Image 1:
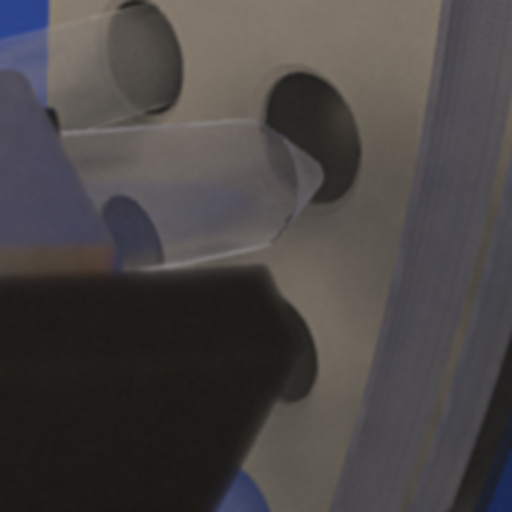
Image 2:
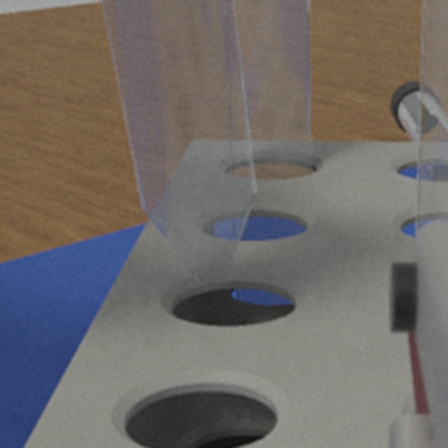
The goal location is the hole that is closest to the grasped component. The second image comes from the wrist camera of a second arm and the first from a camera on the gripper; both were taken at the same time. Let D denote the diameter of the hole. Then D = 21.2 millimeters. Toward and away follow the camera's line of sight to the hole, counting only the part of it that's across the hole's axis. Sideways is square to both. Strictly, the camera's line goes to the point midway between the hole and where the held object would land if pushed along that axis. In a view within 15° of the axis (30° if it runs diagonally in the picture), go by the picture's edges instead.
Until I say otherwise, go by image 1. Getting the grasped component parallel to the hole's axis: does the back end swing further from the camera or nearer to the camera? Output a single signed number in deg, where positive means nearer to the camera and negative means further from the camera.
-11

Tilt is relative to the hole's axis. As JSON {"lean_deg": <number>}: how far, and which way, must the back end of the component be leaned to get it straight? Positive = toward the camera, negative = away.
{"lean_deg": -11}

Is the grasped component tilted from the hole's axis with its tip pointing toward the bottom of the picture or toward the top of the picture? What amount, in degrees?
down, 9 degrees

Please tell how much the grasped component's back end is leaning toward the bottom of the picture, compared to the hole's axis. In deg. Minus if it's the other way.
-9

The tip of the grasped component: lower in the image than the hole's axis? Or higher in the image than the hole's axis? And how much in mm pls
lower, 5.3 mm

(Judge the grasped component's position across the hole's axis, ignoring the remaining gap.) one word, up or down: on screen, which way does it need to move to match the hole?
up
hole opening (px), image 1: (302,141)
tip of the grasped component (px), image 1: (311,175)
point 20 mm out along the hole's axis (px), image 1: (211,177)
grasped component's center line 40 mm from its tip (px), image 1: (134,200)
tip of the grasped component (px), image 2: (212,279)
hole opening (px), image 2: (233,297)
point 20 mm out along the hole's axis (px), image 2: (228,182)
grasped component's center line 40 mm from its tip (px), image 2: (177,60)
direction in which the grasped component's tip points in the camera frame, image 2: [0.05, 0.77, 0.64]
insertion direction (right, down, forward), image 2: [0.00, 0.90, 0.45]
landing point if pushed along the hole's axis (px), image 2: (212,288)
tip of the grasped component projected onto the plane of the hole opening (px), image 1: (317,172)

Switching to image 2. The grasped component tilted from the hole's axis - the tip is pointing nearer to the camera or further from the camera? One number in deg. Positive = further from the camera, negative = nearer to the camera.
13

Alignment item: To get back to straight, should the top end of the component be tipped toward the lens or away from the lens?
The top end should be tipped 13° away from the lens.

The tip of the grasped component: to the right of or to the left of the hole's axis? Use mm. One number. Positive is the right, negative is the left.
-3.4

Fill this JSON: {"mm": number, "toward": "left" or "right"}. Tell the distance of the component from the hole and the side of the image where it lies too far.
{"mm": 3.4, "toward": "left"}
